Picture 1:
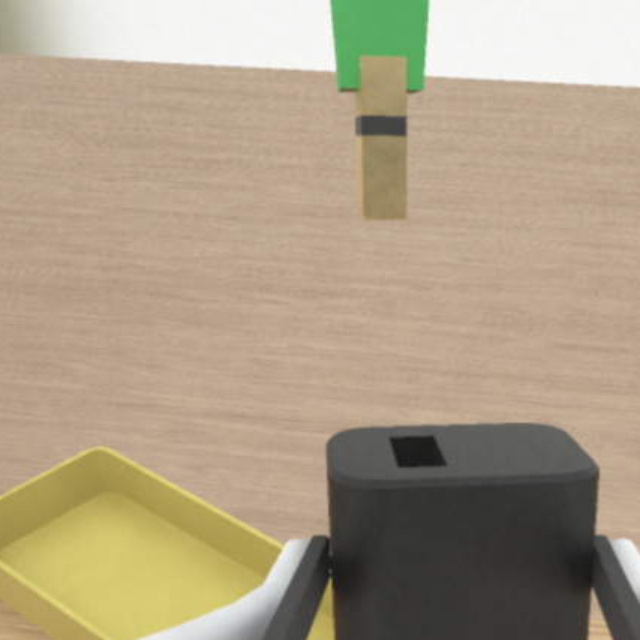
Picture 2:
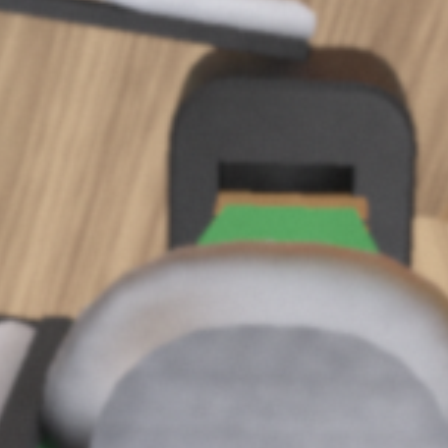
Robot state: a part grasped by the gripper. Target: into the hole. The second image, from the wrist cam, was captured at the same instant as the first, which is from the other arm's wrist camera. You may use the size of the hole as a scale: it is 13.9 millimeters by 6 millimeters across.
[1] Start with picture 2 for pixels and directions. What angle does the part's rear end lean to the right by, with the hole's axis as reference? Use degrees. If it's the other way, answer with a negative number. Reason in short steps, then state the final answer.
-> Tip at (291, 220)
50 mm back along its center line: (278, 411)
If it were straight, that would be at (292, 410)
The difference has a component of 14.0 px to the left
At about 15.93 px/mm, that's 14.0 / 15.93 = 0.9 mm
Its rear end leans asin(0.9 / 50) = 1° that way, so its tip points to the right
Final answer: -1
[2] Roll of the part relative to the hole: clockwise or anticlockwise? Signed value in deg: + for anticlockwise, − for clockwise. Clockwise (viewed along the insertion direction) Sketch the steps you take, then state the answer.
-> Across its tip, its midline runs from (222, 218) to (361, 222)
Matched to the hole, that would run from (222, 218) to (361, 222)
So it's rolled about 0°
Final answer: 0
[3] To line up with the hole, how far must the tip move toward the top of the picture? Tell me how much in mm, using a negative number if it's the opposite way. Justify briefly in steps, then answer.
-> Tip at (291, 220), hole at (286, 192)
Gap along the axis ≈ 28.2 mm
Pushed straight in, it lands at (291, 154)
Its miss has a component of 37.9 px toward the top of the picture
Scale that way ≈ 9.66 px/mm
Offset = 37.9 / 9.66 = 3.9 mm
Final answer: -3.9
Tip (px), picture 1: (381, 215)
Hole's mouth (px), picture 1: (416, 450)
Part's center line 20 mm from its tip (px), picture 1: (378, 19)
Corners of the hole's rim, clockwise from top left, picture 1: (388, 436), (433, 435), (447, 466), (397, 467)
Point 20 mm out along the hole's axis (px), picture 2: (285, 240)
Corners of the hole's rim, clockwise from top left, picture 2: (218, 161), (355, 164), (353, 222), (217, 219)
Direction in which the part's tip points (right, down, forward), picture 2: [0.02, -0.32, 0.95]
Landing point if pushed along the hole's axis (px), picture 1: (385, 450)
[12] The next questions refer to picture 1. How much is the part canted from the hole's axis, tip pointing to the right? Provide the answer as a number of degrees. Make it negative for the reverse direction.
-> 0
